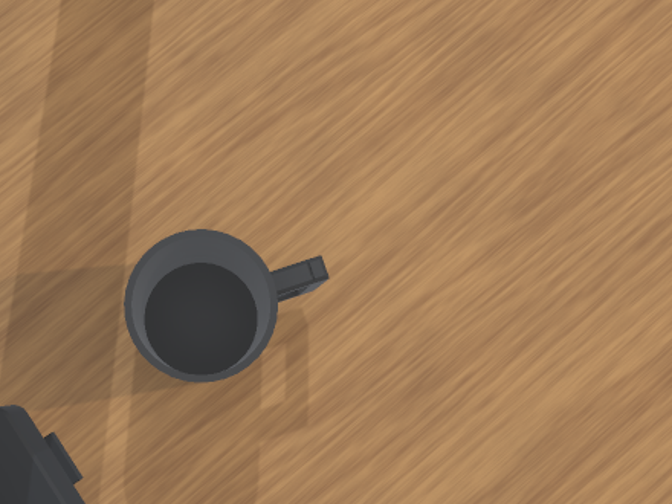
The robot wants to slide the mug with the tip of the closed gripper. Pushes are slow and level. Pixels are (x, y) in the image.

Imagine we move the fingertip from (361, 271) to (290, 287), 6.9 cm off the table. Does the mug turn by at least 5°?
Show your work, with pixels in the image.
In the image, it goes mostly left.
The center of mass is at (212, 309). Projected to the push's height, it's at (213, 305).
The push's line passes through the center of mass.
Pushing left, through the center of mass, slides it with almost no turn.
Answer: No
